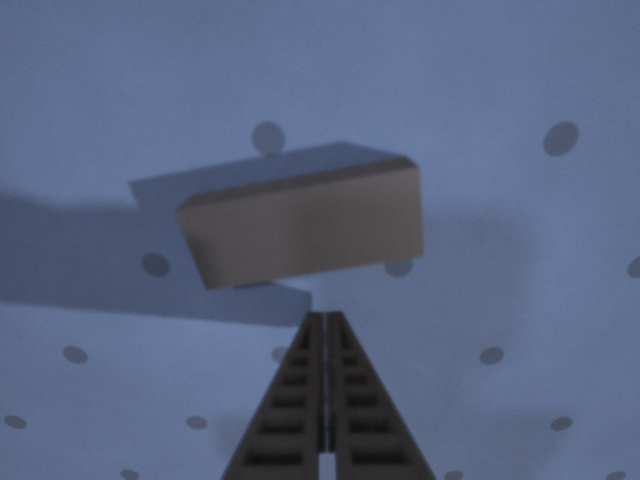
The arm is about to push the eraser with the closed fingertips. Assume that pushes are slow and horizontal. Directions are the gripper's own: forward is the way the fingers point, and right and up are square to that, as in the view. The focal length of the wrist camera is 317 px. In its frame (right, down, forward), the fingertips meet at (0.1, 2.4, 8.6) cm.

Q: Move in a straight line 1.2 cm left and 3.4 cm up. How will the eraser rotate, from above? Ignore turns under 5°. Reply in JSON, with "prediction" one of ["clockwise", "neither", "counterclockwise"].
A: {"prediction": "clockwise"}
